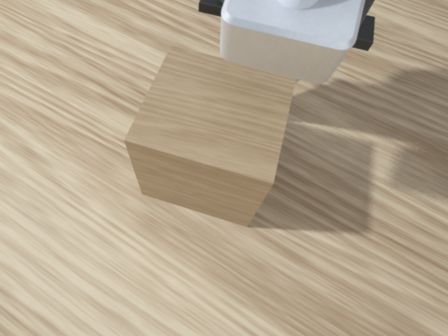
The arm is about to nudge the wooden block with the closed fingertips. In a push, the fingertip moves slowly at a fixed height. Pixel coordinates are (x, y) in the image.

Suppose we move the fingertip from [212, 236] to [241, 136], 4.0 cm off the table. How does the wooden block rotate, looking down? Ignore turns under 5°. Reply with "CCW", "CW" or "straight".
CCW
